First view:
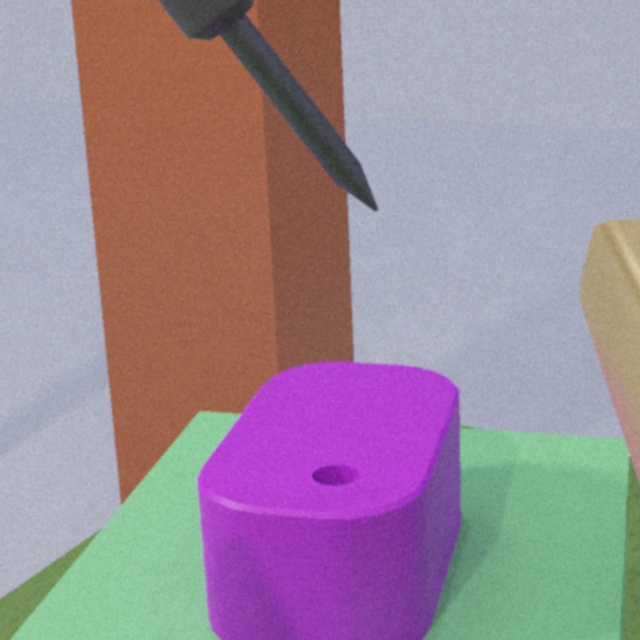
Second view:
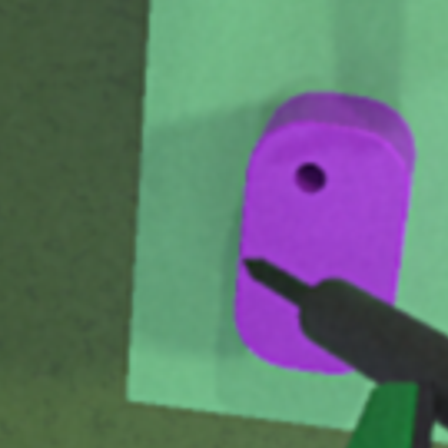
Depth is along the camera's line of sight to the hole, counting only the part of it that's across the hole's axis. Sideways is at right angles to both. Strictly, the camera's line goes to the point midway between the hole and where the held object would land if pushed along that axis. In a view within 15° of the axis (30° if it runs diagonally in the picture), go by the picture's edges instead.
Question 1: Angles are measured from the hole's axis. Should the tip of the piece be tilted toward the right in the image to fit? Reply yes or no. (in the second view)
yes
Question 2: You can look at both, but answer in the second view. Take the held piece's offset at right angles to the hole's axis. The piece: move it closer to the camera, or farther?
Closer
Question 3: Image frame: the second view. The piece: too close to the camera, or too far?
Too far
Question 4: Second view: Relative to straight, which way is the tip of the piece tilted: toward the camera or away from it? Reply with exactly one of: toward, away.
away
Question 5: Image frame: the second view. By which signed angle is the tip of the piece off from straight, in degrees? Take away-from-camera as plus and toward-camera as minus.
+20.4°
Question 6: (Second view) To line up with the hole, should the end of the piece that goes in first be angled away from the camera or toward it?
toward
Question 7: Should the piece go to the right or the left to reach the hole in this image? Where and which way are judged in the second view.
The right
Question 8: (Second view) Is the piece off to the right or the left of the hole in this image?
The left
